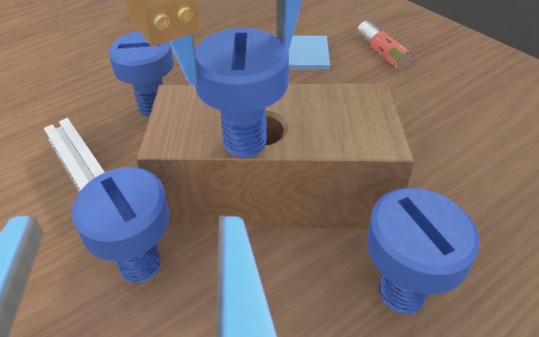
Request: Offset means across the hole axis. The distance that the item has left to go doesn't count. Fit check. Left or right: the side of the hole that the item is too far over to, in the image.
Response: Left

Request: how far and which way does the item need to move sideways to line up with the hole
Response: 8.2 mm right

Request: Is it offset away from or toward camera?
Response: Toward
